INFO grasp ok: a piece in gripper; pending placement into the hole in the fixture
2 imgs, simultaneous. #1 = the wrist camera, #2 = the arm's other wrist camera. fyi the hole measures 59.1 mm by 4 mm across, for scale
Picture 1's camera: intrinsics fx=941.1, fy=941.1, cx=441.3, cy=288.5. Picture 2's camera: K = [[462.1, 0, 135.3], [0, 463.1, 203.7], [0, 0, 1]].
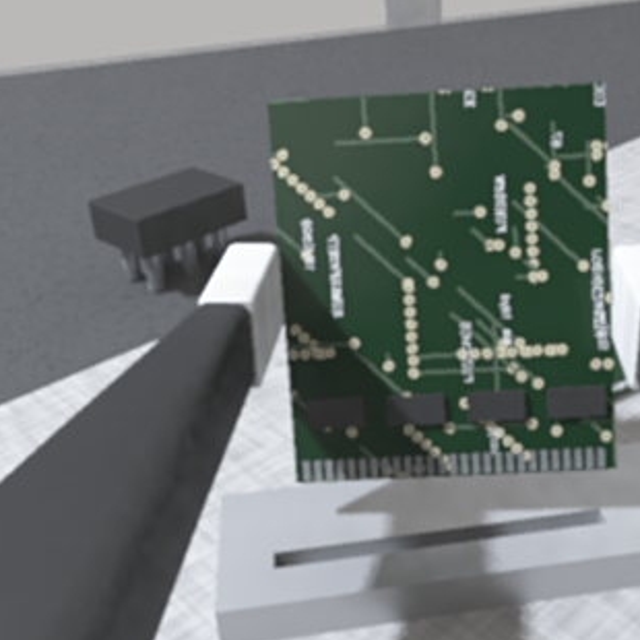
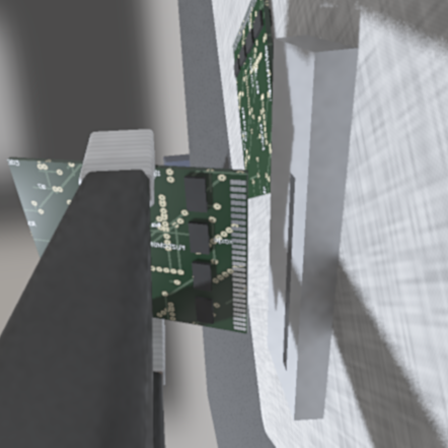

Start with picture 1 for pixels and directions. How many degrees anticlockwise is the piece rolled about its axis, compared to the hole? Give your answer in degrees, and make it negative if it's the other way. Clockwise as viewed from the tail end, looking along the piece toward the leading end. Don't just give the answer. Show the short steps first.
Across its leading end, its midline runs from (301, 482) to (611, 467)
Matched to the hole, that would run from (299, 491) to (604, 459)
So it's rolled about 10° clockwise
Answer: -10

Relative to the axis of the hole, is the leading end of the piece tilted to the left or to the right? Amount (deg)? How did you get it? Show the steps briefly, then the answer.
Leading end at (456, 475)
50 mm back along its center line: (440, 192)
If it were straight, that would be at (450, 213)
The difference has a component of 8.6 px to the left
At about 6.16 px/mm, that's 8.6 / 6.16 = 1.4 mm
Its tail end leans asin(1.4 / 50) = 2° that way, so its leading end points to the right
Answer: Right, 2°

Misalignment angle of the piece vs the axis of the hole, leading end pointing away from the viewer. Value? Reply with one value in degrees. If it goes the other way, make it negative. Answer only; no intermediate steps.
-19

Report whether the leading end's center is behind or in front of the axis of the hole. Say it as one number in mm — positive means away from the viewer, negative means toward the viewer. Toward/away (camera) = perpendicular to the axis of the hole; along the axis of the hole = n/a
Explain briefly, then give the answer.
Picture 1: leading end at (456, 475), hole at (442, 537)
Picture 2: leading end at (247, 262), hole at (288, 280)
Let g be the gap along the axis, d the offset away from picture 1's camera, and s the offset to the right in picture 1
s ≈ 2.7 mm
In picture 1 it looks 10.7 mm out along the axis: 0.75 g + 0.66 d - 0.01 s = 10.7
In picture 2 it looks -5.7 mm across the axis (down is positive): -0.7 d - 0.72 s = -5.7
Solving: g = 9.6 mm, d = 5.4 mm
Answer: 5.4

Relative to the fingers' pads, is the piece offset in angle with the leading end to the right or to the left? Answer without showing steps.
Right
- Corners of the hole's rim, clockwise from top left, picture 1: (273, 552), (599, 508), (606, 522), (274, 568)
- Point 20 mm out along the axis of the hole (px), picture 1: (439, 444)
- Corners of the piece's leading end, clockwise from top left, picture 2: (248, 172), (248, 328), (247, 332), (247, 176)
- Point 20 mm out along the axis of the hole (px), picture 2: (211, 286)
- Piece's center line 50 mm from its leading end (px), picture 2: (81, 241)
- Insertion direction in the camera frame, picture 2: [0.99, -0.09, -0.05]
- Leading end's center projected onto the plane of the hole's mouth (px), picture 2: (283, 259)
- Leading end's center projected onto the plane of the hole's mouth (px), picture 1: (456, 516)
